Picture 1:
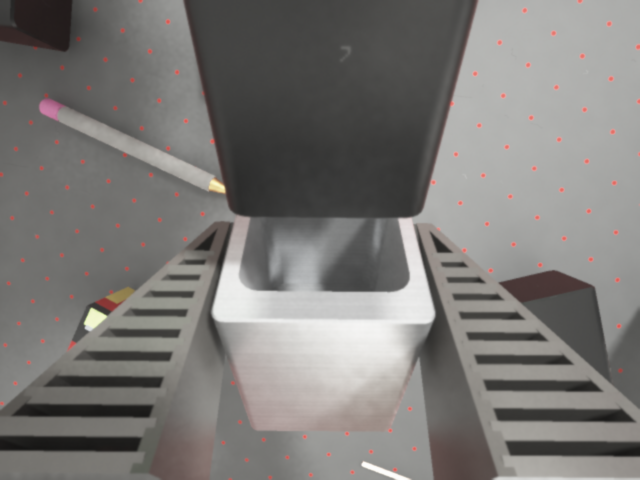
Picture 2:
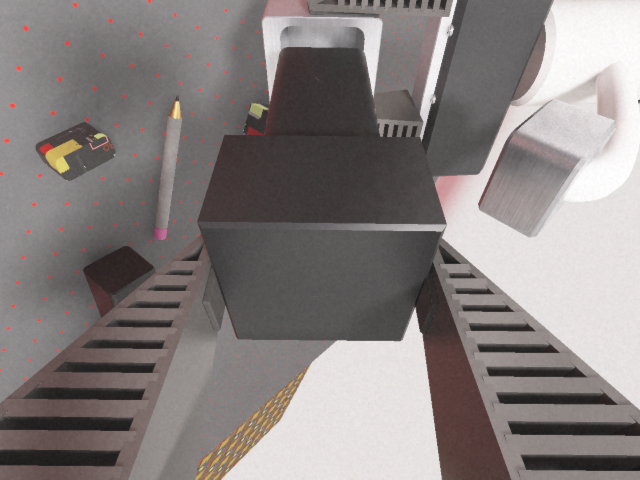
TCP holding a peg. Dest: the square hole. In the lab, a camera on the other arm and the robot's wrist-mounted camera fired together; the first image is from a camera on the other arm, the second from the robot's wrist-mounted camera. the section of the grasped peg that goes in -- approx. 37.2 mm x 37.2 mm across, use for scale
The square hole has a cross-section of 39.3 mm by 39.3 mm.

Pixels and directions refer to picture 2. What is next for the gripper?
It's lined up and straight, so push it straight in.
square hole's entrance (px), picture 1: (324, 230)
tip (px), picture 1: (325, 165)
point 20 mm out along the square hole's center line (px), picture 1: (325, 163)
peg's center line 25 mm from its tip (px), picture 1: (327, 41)
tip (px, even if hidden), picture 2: (321, 89)
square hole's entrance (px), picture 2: (321, 70)
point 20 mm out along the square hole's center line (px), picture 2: (321, 89)
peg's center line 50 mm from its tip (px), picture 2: (321, 154)
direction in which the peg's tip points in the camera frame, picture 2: [0.01, -0.75, 0.66]
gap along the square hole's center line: 20 mm
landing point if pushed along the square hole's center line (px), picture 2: (321, 70)
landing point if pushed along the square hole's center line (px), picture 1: (324, 230)
